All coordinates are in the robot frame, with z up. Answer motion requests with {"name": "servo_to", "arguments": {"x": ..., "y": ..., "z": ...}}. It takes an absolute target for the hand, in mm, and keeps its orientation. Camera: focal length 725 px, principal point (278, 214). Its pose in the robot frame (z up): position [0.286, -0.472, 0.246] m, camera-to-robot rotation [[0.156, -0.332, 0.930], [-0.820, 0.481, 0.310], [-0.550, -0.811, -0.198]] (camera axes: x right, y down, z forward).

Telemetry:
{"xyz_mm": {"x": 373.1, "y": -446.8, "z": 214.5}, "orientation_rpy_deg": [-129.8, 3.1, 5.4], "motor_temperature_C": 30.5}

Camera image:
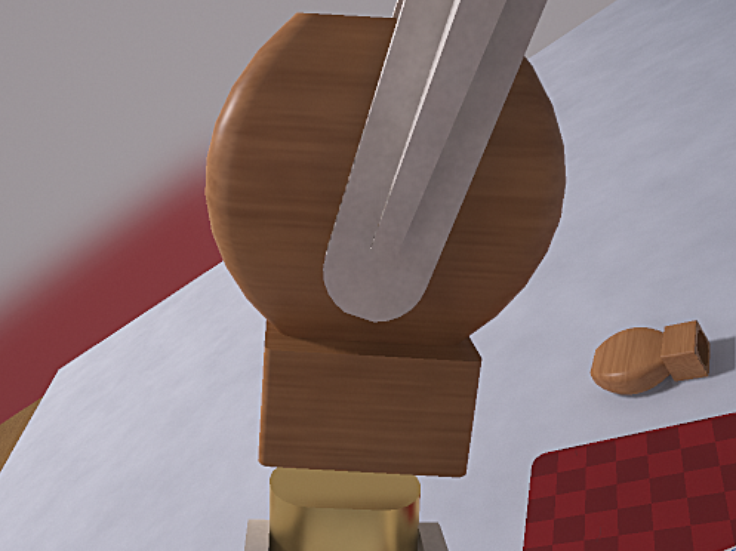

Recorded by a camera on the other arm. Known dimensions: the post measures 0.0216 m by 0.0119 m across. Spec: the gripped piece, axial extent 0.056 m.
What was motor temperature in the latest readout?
30.5 C
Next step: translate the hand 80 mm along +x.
{"name": "servo_to", "arguments": {"x": 453.1, "y": -446.8, "z": 214.5}}
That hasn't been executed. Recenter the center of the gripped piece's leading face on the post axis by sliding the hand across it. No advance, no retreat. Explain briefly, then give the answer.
Now at {"x": 373.1, "y": -446.8, "z": 214.5}
Move by {"x": 1.5, "y": 1.4, "z": 0.7}
x: 373.1 + 1.5 = 374.6
y: -446.8 + 1.4 = -445.4
z: 214.5 + 0.7 = 215.2
Answer: {"name": "servo_to", "arguments": {"x": 374.6, "y": -445.4, "z": 215.2}}
